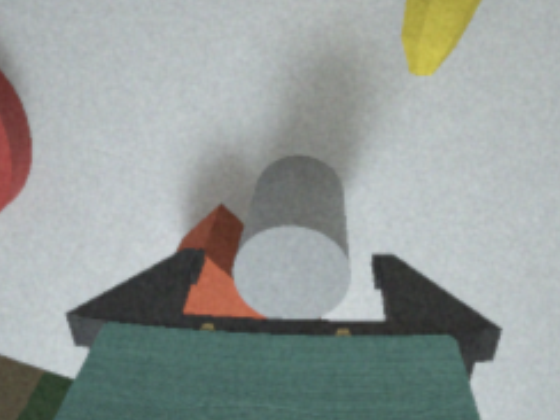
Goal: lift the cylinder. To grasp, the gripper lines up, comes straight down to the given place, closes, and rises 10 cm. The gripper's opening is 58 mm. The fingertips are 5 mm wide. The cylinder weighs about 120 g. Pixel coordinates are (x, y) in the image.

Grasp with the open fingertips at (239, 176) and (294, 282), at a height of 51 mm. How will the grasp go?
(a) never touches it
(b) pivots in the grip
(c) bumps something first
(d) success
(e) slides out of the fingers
c
